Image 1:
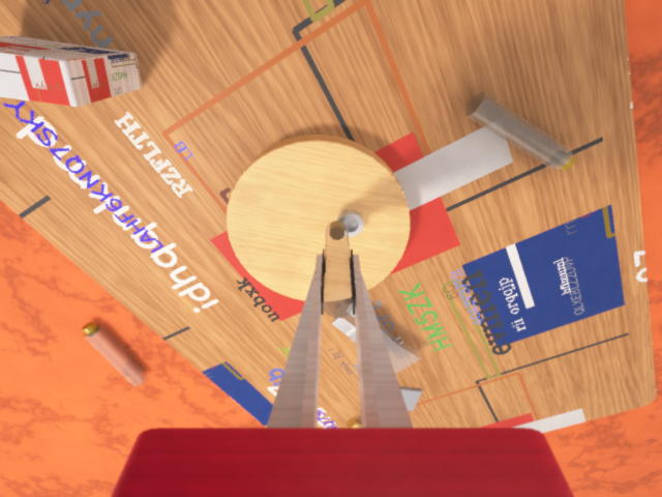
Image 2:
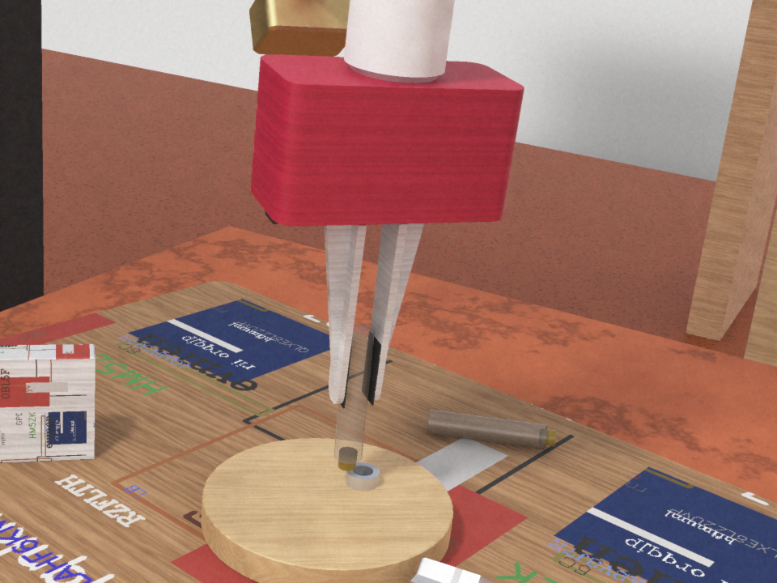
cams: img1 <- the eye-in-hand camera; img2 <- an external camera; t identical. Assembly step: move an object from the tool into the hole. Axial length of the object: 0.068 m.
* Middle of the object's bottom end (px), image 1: [336, 226]
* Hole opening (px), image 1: [350, 225]
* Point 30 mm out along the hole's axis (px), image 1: [352, 253]
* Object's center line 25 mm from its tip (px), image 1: [337, 249]
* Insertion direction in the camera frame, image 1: [0.00, -0.53, 0.85]
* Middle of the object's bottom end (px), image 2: [346, 466]
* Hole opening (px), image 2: [363, 470]
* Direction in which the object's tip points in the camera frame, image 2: [-0.10, 0.94, 0.34]
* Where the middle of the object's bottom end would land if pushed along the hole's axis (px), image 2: [346, 471]
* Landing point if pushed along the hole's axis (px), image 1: [336, 224]
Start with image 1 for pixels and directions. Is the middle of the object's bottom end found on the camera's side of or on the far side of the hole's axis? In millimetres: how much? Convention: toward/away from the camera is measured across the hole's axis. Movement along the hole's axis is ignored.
Camera's side, 1 mm
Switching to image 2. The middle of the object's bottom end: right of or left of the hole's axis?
Left
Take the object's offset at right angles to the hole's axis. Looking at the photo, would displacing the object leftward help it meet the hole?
No
